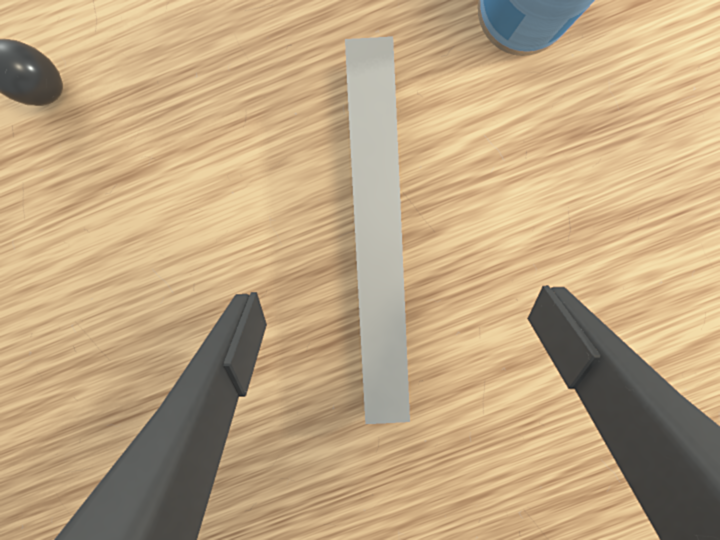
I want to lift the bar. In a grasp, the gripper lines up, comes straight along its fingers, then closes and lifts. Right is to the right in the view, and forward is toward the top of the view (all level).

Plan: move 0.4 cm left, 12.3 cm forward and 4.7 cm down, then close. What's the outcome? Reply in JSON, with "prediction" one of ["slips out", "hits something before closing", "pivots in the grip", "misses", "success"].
{"prediction": "misses"}

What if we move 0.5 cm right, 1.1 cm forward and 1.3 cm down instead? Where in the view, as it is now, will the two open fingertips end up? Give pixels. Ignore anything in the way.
(283, 276) and (527, 271)

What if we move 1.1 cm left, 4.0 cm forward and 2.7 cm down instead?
(254, 209) and (478, 204)

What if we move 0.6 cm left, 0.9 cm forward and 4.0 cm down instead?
(275, 276) and (478, 271)

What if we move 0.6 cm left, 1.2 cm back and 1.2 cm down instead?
(258, 331) and (502, 326)
